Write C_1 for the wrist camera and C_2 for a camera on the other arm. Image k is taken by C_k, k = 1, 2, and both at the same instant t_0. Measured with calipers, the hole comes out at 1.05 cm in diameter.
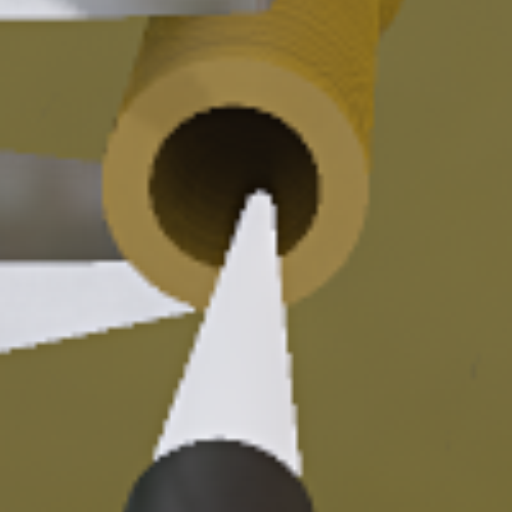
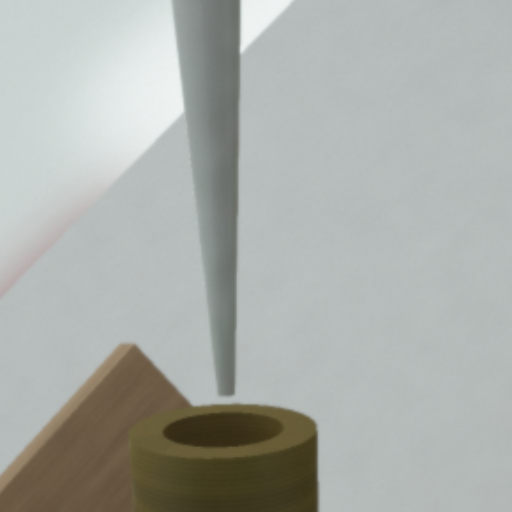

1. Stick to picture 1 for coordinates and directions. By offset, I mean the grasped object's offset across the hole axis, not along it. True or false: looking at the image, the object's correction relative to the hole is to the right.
False
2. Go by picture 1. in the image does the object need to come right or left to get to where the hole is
left
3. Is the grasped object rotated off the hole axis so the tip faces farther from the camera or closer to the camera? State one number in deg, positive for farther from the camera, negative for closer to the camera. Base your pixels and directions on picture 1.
+1
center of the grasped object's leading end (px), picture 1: [259, 205]
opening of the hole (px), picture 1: [234, 188]
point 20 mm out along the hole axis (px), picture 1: [214, 295]
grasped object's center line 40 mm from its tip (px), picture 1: [230, 443]
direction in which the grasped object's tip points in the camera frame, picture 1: [0.02, -0.37, 0.93]
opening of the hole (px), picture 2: [223, 429]
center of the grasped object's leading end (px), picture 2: [226, 394]
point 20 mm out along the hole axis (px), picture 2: [213, 194]
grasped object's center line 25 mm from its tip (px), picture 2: [211, 96]
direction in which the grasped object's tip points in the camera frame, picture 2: [0.02, 0.96, 0.28]
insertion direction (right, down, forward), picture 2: [0.01, 0.96, 0.29]
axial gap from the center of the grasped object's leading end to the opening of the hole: 3 mm
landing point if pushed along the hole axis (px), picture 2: [227, 423]
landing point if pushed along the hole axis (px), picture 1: [261, 192]
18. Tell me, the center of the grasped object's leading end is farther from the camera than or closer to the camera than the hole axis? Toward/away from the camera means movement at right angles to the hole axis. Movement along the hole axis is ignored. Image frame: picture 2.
farther
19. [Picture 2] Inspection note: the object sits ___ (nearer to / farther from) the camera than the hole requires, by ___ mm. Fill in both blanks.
Farther from, 2 mm
